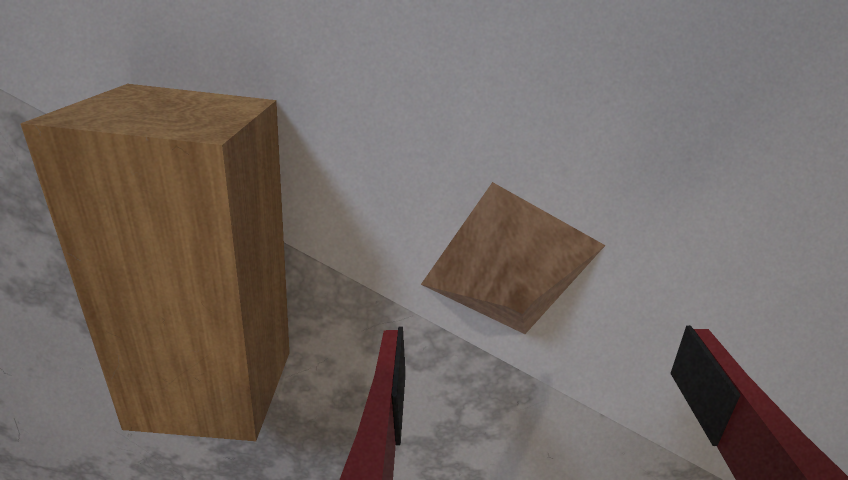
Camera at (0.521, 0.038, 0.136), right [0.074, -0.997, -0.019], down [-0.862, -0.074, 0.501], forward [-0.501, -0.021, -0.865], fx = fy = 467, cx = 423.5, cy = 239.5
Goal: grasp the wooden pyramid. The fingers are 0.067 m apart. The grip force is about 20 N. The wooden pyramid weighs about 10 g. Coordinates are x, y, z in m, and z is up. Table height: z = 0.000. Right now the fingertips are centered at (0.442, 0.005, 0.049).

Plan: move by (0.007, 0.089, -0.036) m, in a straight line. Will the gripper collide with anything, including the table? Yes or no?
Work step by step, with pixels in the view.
Path of the gripper's tip: (539, 350) to (229, 230)
Height above the table: 0.049 m to 0.014 m
After 0.042 m, a finger hits the block at (235, 281).
Answer: Yes

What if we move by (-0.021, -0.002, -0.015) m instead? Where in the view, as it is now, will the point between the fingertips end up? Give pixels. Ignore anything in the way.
(521, 366)

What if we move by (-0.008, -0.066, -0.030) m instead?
(724, 317)

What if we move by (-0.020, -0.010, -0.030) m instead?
(541, 333)
